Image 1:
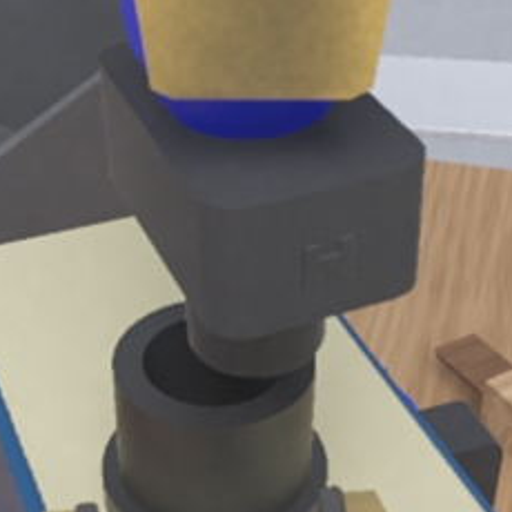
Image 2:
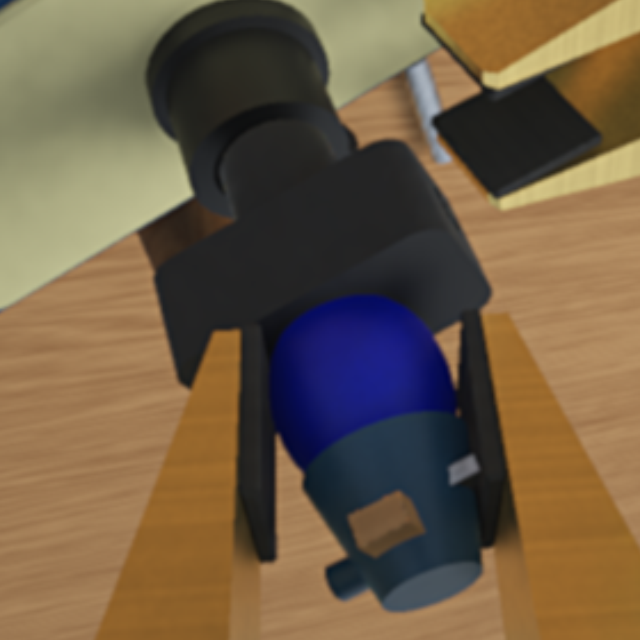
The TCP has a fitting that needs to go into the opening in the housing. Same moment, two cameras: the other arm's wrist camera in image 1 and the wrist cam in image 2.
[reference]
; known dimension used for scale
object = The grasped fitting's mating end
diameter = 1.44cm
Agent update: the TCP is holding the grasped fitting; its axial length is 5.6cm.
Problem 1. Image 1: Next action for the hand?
Swing the fitting's rear end 2.0 deg right, pivoting on its tip. Move the fitting 4.5 mm left. Then slide it straight in.
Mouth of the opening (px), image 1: [213, 359]
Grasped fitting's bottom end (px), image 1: [256, 335]
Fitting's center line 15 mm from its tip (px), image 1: [253, 214]
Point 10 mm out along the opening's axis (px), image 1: [213, 282]
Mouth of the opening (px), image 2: [270, 163]
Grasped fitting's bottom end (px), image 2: [274, 158]
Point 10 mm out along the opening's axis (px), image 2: [290, 218]
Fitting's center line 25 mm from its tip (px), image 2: [333, 317]
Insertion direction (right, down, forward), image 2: [-0.30, -0.71, 0.64]
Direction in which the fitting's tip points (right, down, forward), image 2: [-0.30, -0.73, 0.61]
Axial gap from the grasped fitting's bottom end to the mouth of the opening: 3.5 mm
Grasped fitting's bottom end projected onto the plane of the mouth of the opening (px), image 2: [267, 140]
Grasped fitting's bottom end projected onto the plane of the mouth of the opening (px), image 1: [256, 360]
